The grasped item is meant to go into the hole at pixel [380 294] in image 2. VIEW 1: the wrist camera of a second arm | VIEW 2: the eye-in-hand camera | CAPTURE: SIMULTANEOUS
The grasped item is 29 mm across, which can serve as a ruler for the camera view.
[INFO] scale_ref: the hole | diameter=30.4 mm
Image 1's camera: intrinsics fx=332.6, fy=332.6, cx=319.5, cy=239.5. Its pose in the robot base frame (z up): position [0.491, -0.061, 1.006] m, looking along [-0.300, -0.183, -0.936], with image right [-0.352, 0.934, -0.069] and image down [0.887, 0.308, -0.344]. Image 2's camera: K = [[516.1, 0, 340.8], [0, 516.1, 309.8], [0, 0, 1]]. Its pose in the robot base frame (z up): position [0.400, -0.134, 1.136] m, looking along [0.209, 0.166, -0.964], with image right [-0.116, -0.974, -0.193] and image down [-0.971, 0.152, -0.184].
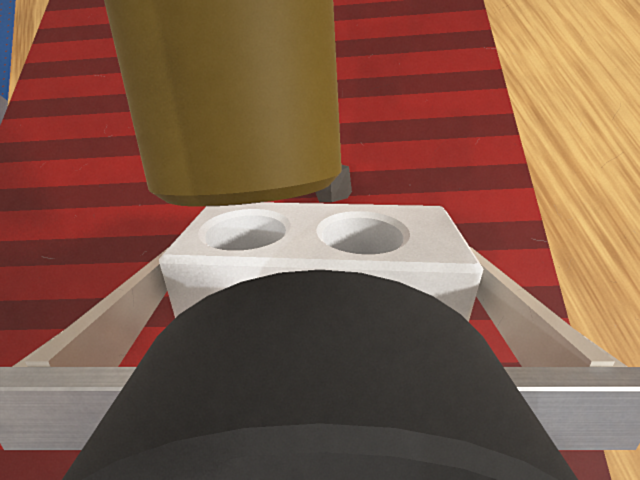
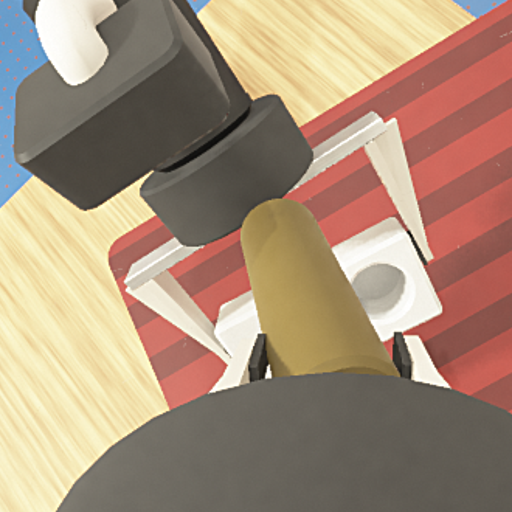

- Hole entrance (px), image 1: [245, 227]
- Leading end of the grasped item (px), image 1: [251, 188]
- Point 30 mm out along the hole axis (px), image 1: [235, 147]
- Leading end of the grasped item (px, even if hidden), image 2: [279, 233]
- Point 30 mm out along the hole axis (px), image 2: [392, 322]
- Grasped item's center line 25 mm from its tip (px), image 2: [291, 265]
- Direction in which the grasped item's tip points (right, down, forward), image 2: [-0.26, -0.54, 0.80]
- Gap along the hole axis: 39 mm
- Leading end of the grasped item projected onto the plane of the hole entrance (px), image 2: [279, 206]
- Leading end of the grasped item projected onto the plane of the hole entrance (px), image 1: [270, 357]
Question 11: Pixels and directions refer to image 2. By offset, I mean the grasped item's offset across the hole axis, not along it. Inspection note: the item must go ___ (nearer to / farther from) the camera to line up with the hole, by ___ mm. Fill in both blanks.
Farther from, 55 mm
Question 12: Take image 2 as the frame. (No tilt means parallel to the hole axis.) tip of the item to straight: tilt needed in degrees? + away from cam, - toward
+9.2°
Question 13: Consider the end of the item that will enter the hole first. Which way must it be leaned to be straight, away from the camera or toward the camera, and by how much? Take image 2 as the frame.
Away from the camera, 9.2°
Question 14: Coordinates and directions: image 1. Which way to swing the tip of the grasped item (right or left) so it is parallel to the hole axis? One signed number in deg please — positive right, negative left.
-1.1
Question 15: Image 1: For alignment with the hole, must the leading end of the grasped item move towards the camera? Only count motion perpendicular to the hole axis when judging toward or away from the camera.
No
